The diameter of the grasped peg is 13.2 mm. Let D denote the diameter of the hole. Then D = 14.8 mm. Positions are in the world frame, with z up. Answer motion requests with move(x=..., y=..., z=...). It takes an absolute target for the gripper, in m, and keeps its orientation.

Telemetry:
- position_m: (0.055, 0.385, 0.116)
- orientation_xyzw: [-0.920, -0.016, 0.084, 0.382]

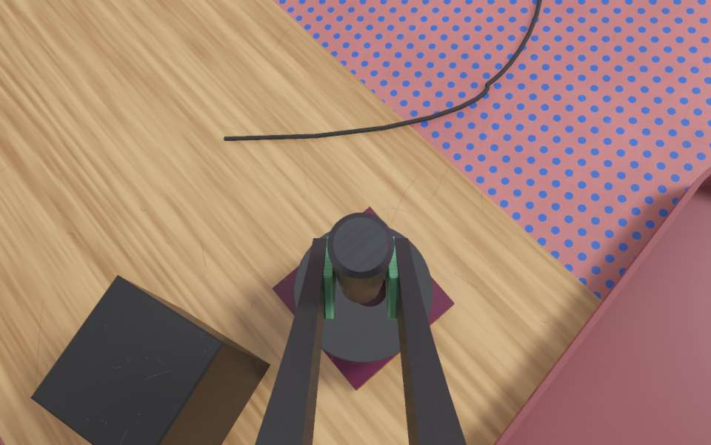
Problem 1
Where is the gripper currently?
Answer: (0.055, 0.385, 0.116)

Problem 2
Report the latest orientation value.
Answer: [-0.920, -0.016, 0.084, 0.382]
